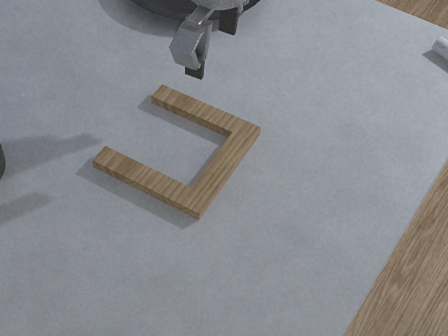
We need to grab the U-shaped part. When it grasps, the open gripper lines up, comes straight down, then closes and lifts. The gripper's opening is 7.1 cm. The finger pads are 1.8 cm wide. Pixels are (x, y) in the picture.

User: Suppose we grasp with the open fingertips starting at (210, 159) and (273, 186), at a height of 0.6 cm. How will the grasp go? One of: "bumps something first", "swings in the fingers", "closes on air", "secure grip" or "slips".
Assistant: secure grip
